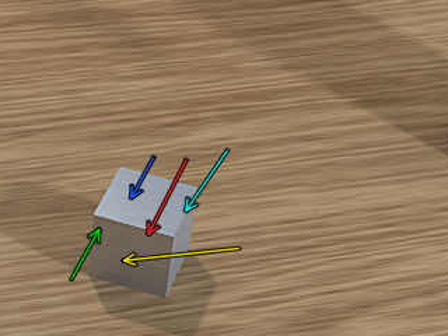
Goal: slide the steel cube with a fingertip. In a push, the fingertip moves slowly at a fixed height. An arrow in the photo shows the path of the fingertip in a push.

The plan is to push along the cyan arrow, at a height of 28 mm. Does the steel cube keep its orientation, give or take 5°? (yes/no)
no

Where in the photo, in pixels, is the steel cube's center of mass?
[142, 231]
